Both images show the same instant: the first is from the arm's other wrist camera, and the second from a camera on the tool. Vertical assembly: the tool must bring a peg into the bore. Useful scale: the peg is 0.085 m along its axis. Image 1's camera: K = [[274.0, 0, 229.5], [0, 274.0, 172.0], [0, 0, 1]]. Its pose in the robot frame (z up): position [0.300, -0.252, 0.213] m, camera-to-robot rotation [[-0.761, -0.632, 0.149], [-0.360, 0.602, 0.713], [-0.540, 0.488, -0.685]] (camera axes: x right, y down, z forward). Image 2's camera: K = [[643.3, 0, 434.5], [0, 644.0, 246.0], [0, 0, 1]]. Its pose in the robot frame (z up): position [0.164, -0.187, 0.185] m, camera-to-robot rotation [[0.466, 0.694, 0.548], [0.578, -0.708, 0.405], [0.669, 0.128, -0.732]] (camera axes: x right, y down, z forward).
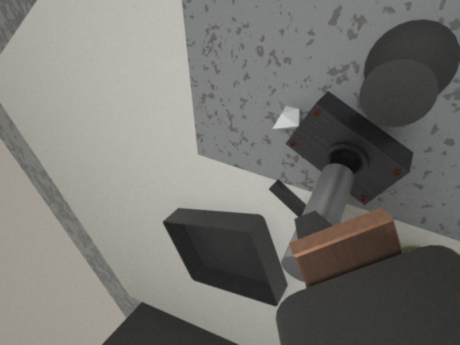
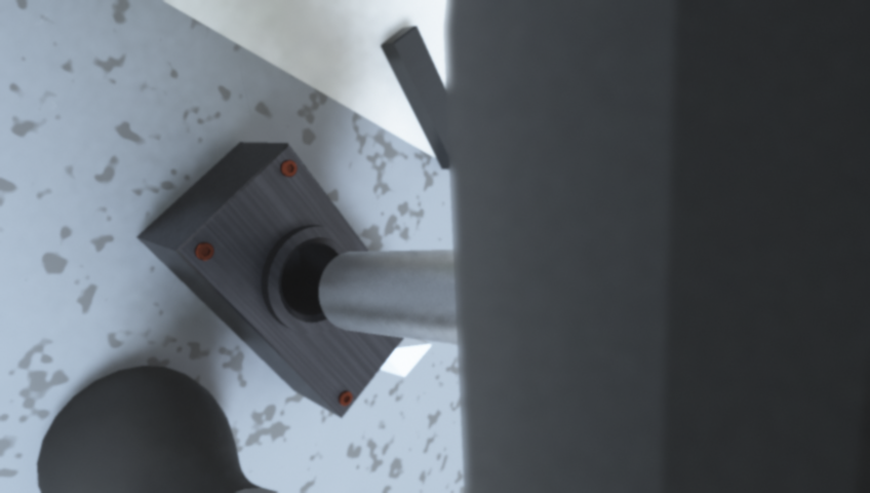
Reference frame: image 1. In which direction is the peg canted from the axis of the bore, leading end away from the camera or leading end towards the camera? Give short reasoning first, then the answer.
If it were straight, the peg would be seen about 34° from end-on
It's seen about 41° from end-on
Its back end leans 41 - 34 = 7° away from the camera, so its leading end points towards the camera
=> towards
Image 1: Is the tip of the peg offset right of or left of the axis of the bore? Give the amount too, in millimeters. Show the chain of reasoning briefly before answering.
Leading end at (337, 176), bore at (344, 163)
Gap along the axis ≈ 19.6 mm
Pushed straight in, it lands at (344, 164)
Its miss has a component of 0.0 px left
Scale that way ≈ 1.32 px/mm
Offset = 0.0 / 1.32 = 0.0 mm
=> 0.0 mm
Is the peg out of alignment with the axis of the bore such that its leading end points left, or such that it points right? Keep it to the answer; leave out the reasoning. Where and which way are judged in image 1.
left
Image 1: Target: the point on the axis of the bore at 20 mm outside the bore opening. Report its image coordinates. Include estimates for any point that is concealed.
(337, 176)
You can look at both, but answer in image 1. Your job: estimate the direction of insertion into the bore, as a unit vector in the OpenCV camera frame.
[0.54, -0.49, 0.69]
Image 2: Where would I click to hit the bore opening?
(317, 280)
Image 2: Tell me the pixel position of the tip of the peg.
(352, 290)
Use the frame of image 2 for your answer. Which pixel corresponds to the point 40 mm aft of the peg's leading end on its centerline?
(443, 295)
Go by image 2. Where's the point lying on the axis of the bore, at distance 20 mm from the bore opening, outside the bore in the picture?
(353, 291)
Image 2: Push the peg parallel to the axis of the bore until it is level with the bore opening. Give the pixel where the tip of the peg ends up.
(317, 279)
